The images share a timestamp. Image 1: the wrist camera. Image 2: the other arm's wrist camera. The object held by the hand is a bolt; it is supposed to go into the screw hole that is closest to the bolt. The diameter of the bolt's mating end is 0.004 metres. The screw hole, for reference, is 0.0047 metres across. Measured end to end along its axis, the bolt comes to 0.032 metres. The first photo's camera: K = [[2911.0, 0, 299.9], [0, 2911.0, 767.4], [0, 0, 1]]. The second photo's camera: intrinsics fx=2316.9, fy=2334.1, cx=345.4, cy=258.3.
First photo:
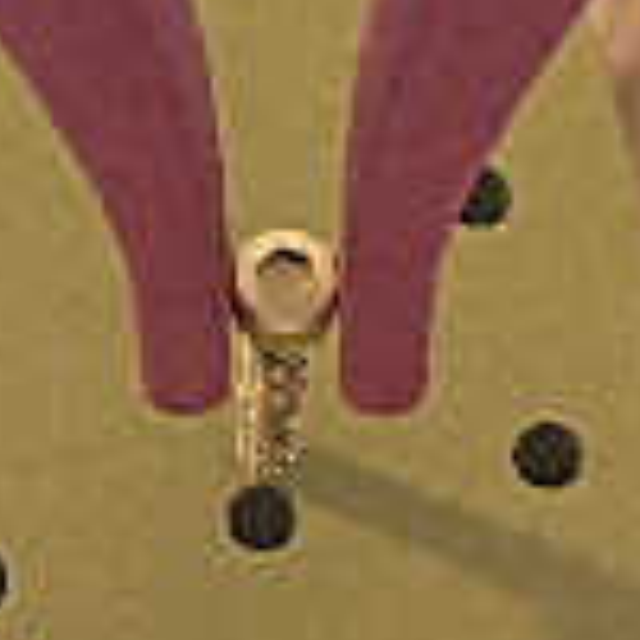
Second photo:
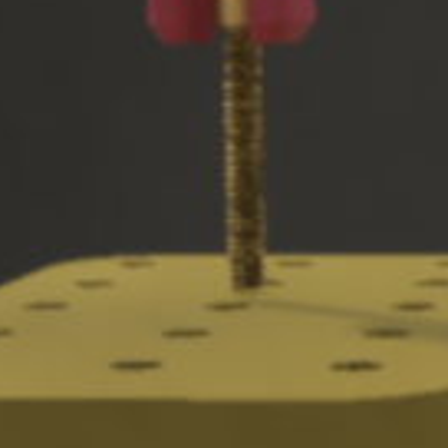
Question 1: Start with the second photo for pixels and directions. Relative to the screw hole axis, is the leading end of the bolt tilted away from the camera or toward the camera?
away
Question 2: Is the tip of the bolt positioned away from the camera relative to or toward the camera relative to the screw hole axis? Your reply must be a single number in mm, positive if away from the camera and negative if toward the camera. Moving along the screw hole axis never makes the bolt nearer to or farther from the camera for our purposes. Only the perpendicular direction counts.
4
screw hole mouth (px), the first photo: [261, 518]
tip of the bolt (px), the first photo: [266, 448]
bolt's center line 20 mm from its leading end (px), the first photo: [278, 347]
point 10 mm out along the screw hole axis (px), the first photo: [259, 459]
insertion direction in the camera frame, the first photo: [0.00, 0.28, 0.96]
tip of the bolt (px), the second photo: [247, 289]
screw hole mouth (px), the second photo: [227, 306]
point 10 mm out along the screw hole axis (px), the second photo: [225, 209]
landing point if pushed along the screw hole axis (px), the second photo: [247, 301]
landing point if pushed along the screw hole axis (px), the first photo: [266, 455]
